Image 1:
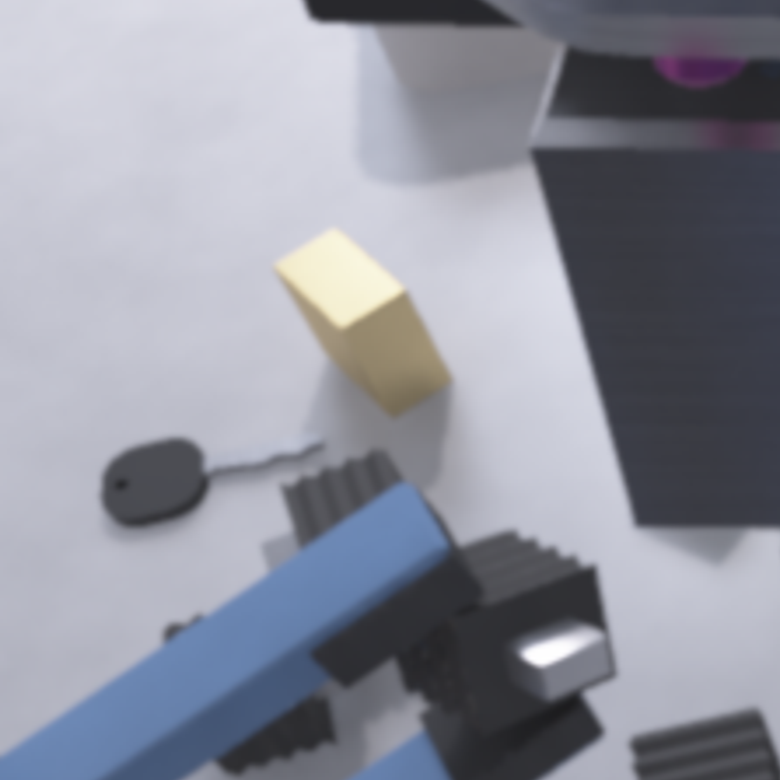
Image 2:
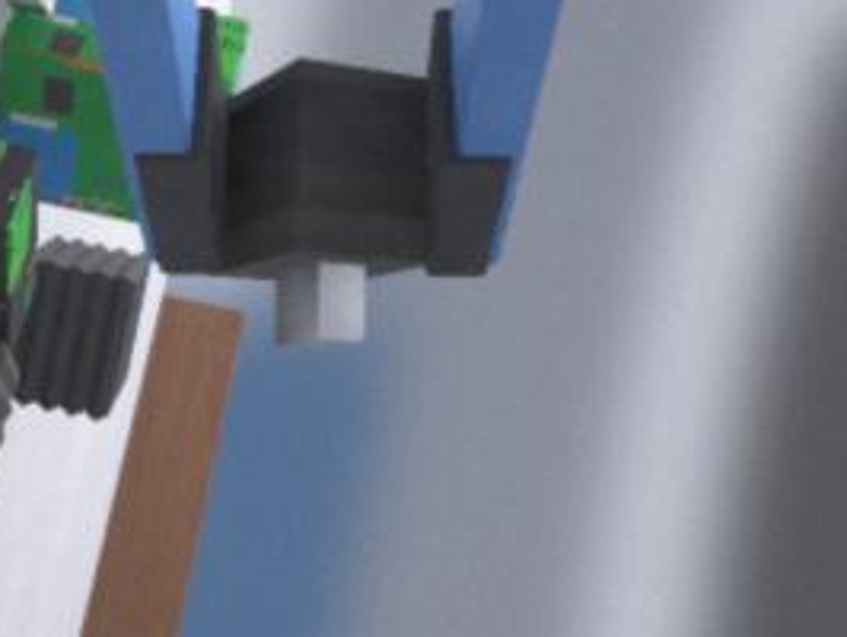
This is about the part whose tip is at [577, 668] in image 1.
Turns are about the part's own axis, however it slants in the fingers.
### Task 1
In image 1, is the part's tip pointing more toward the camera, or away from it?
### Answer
Toward
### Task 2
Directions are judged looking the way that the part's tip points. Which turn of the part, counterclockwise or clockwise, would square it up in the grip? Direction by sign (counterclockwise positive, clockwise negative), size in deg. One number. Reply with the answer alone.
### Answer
-27.5
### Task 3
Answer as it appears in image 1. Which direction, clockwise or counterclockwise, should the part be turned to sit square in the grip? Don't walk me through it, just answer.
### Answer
Counterclockwise
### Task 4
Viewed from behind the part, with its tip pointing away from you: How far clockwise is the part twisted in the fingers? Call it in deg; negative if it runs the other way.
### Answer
-27.5
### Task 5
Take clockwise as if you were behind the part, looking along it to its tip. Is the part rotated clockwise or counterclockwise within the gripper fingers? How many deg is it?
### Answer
Counterclockwise, 27.5°
